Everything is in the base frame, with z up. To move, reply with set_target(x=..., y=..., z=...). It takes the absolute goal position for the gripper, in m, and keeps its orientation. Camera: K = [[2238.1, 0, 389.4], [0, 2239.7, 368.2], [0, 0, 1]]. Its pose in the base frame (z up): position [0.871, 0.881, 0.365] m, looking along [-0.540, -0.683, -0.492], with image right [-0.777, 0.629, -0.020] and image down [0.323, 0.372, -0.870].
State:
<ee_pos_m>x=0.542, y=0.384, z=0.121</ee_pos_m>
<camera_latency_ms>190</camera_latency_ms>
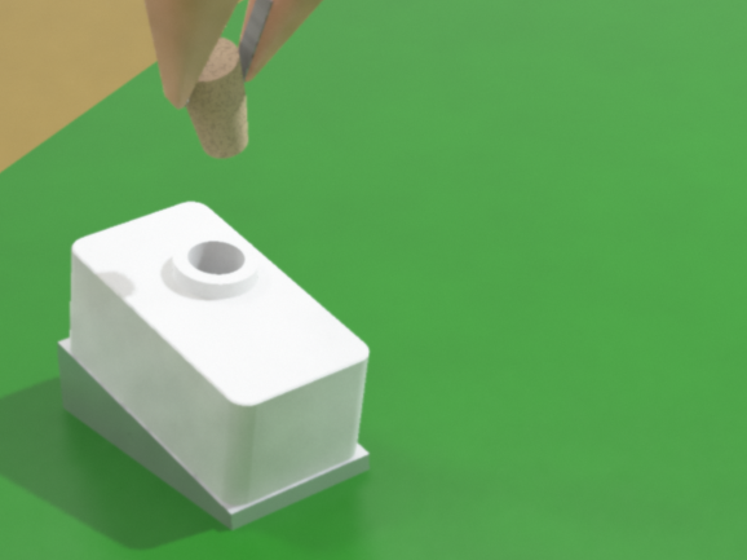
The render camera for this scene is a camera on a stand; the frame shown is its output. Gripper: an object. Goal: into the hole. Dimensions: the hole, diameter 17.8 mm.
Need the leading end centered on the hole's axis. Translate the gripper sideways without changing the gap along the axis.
set_target(x=0.543, y=0.385, z=0.121)
